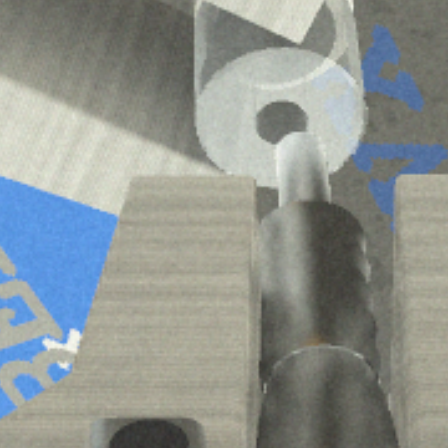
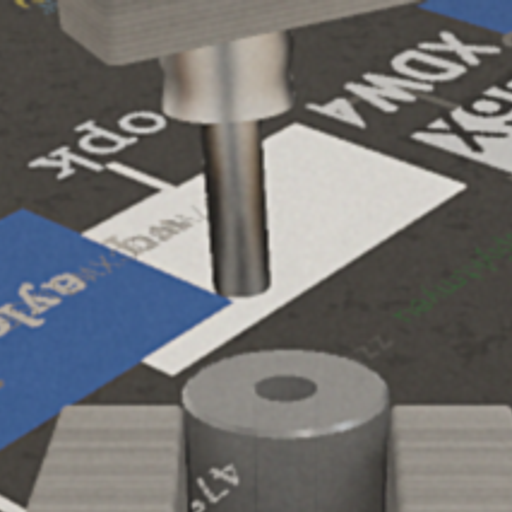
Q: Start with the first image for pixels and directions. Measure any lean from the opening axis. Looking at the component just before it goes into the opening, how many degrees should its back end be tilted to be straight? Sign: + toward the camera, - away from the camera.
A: -3°

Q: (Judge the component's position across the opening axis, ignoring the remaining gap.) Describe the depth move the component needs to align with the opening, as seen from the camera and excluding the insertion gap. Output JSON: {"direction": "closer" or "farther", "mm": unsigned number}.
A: {"direction": "farther", "mm": 2.7}

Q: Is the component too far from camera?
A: No

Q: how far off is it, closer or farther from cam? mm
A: closer, 2.7 mm

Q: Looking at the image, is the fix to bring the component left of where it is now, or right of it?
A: The fix is to bring it left.

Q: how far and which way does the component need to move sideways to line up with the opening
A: 1.4 mm left
